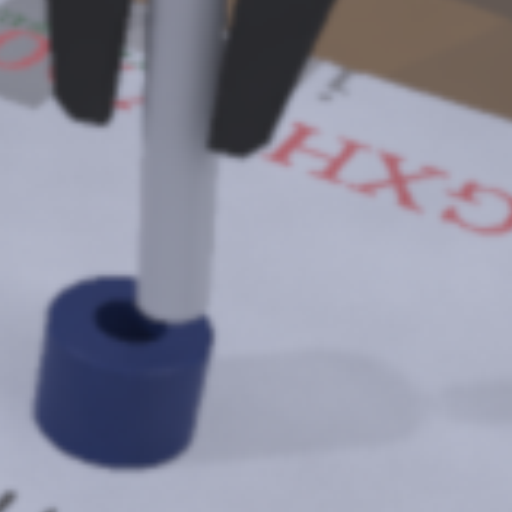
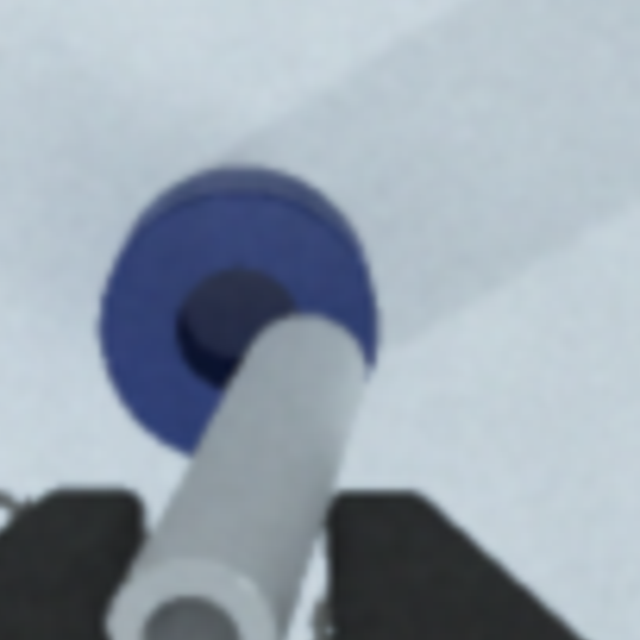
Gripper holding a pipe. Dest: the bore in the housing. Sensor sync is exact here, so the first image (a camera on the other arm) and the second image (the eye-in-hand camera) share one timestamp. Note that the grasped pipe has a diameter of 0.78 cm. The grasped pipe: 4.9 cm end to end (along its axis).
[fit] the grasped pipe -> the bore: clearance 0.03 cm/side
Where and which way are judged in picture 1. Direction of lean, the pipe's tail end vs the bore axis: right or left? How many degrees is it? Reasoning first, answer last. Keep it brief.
Tip at (173, 300)
30 mm back along its center line: (184, 48)
If it were straight, that would be at (221, 48)
The difference has a component of 36.6 px left
At about 10.31 px/mm, that's 36.6 / 10.31 = 3.5 mm
Its tail end leans asin(3.5 / 30) = 7° that way, so its tip points right
Answer: Left, 7°
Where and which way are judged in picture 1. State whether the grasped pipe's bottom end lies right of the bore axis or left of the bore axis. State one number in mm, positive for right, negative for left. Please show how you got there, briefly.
Tip at (173, 300), bore at (130, 321)
Gap along the axis ≈ 5.3 mm
Pushed straight in, it lands at (165, 340)
Its miss has a component of 38.0 px right
Scale that way ≈ 9.21 px/mm
Offset = 38.0 / 9.21 = 4.1 mm
Answer: +4.1
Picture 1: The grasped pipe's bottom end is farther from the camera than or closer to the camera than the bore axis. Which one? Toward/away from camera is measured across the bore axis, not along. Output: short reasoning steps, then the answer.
Tip at (173, 300), bore at (130, 321)
Gap along the axis ≈ 5.3 mm
Pushed straight in, it lands at (165, 340)
Its miss has a component of 12.5 px closer to the camera
Scale that way ≈ 5.19 px/mm
Offset = 12.5 / 5.19 = 2.4 mm
Answer: Closer
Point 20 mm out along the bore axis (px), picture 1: (158, 164)
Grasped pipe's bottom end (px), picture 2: (306, 376)
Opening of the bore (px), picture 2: (239, 330)
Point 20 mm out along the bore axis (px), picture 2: (233, 396)
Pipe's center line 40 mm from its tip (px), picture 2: (218, 580)
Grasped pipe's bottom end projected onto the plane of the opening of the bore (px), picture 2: (305, 359)
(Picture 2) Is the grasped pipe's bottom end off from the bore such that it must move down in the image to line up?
No
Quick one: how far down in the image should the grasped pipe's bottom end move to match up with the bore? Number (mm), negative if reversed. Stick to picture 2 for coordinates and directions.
-1.9
